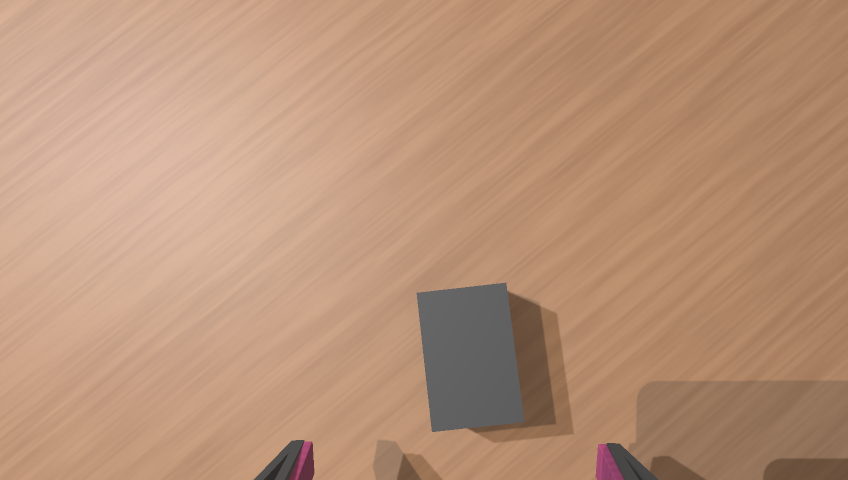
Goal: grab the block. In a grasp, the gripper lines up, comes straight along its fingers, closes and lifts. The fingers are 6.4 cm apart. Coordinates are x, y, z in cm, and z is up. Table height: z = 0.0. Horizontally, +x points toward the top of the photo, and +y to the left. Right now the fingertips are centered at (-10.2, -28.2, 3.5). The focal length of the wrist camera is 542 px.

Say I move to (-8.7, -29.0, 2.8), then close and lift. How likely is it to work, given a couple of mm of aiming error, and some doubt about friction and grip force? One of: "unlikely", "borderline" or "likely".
borderline
